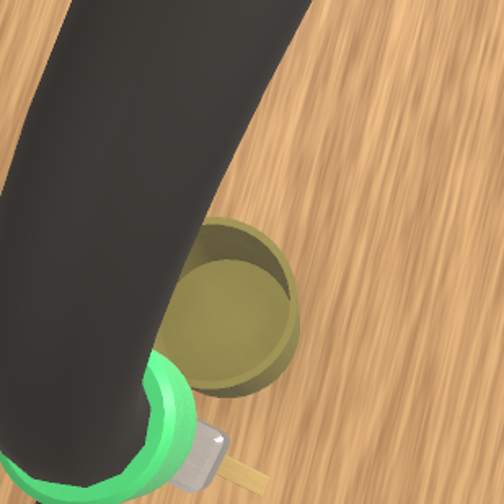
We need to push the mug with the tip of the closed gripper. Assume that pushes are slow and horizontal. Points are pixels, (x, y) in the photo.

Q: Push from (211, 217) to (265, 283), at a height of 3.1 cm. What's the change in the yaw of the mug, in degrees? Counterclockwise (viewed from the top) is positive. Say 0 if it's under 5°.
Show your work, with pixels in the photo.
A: In the photo, it goes mostly down.
The center of mass is at (213, 307).
The push's line passes right of the center of mass.
Pushing down, right of the center of mass, turns it clockwise.
Answer: -37
